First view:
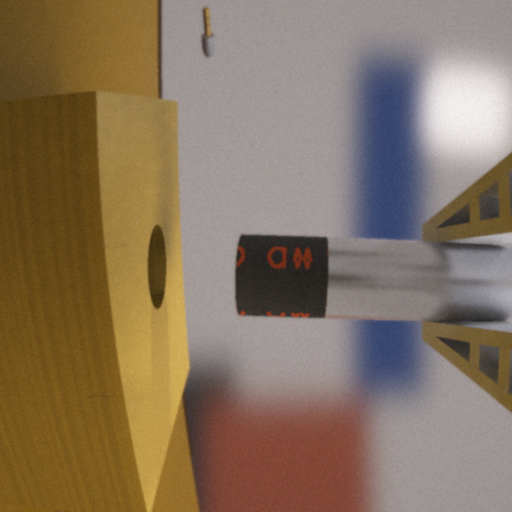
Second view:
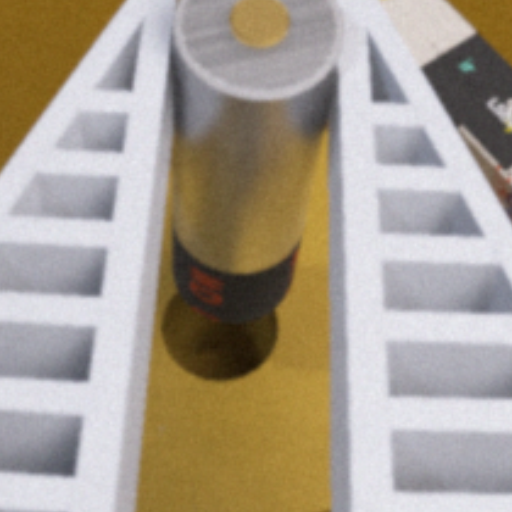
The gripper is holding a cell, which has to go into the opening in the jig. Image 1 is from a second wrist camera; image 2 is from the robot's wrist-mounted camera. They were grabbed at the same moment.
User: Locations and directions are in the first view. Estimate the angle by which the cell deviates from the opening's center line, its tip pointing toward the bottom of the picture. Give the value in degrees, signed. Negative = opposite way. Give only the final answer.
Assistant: -2
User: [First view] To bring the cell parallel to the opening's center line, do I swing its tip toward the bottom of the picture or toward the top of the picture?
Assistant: Down
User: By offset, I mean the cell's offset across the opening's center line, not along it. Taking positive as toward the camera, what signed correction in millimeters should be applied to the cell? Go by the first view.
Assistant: +1.7 mm
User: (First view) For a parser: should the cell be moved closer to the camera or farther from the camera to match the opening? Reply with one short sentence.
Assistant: It should be moved closer to the camera.
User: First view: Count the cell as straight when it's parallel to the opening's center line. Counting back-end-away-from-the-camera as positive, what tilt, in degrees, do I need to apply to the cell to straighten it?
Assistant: 3 degrees
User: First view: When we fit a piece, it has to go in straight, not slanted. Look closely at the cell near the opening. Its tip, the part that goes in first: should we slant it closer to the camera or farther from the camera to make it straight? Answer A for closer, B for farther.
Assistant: A
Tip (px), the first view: (239, 274)
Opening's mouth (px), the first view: (157, 266)
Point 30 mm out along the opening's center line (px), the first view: (291, 266)
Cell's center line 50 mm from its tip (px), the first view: (456, 282)
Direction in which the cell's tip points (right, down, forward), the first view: [-1.00, -0.03, 0.00]
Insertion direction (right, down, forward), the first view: [-1.00, 0.00, -0.05]
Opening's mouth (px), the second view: (220, 326)
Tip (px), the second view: (232, 267)
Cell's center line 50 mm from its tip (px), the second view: (251, 96)
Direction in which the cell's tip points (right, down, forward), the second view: [-0.05, 0.48, 0.88]
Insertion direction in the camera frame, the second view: [-0.02, 0.53, 0.85]
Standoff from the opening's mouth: 18.3 mm
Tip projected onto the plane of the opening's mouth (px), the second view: (231, 317)
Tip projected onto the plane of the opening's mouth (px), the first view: (159, 274)
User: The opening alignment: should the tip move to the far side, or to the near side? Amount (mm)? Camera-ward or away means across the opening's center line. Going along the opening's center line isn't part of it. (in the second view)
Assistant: Near side, 1.7 mm
